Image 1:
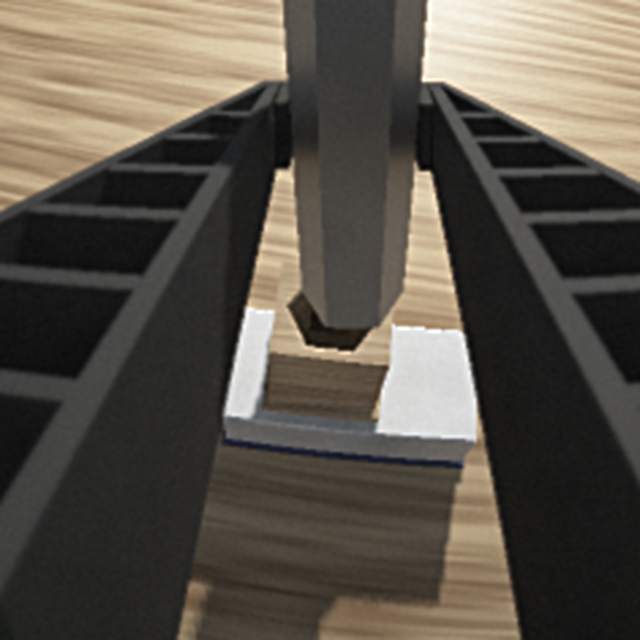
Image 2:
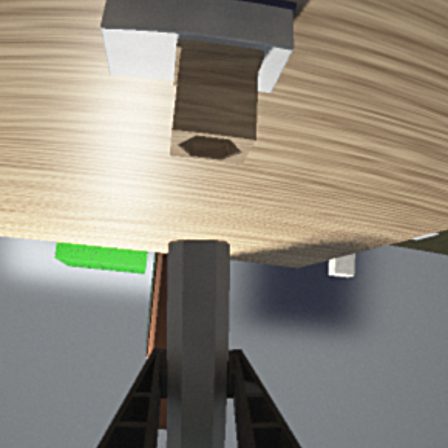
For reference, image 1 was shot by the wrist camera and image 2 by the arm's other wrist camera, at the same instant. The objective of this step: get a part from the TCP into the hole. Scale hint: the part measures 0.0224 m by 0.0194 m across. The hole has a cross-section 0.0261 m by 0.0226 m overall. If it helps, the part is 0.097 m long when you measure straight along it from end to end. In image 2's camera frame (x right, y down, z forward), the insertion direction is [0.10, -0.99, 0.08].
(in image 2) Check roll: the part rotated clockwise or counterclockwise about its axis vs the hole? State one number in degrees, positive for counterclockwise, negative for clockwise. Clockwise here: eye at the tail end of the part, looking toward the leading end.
4
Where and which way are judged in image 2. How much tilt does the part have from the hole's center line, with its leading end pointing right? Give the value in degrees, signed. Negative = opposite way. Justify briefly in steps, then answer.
Leading end at [198, 240]
50 mm back along its center line: [197, 377]
If it were straight, that would be at [185, 380]
The difference has a component of 11.8 px right
At about 2.77 px/mm, that's 11.8 / 2.77 = 4.3 mm
Its tail end leans asin(4.3 / 50) = 5° that way, so its leading end points left
=> -5
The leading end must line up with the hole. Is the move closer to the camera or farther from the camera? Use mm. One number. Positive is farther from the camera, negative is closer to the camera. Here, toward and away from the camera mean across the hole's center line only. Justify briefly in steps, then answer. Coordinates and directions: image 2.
Image 2: leading end at [198, 240], hole at [209, 148]
Image 1: leading end at [352, 294], hole at [334, 312]
Let g be the gap along the axis, d the offset away from image 2's camera, and s the offset to the right in image 2
s ≈ -1.1 mm
In image 2 it looks 32.9 mm out along the axis: 0.93 g + 0.38 d = 32.9
In image 1 it looks 4.8 mm out along the axis: 0.46 g + 0.88 d - 0.12 s = 4.8
Solving: g = 42.2 mm, d = -16.8 mm
=> 16.8
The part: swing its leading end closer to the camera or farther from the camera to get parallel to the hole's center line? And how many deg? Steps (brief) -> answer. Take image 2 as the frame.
If it were straight, the part would be seen about 80° from end-on
It's seen about 87° from end-on
Its tail end leans 87 - 80 = 7° farther from the camera, so its leading end points closer to the camera
=> Farther, 7 deg
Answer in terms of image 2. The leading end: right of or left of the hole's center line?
Left
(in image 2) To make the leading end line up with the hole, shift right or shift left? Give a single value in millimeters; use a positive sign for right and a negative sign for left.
1.1
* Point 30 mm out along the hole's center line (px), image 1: [342, 258]
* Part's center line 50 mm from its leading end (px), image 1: [354, 127]
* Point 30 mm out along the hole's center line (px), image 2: [204, 217]
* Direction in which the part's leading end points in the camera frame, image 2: [0.01, -1.00, -0.04]
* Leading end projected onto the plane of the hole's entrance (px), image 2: [208, 131]
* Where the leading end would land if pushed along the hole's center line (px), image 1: [338, 367]
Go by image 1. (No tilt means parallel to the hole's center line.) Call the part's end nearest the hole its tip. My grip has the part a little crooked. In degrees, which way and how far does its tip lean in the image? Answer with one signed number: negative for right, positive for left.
-6°
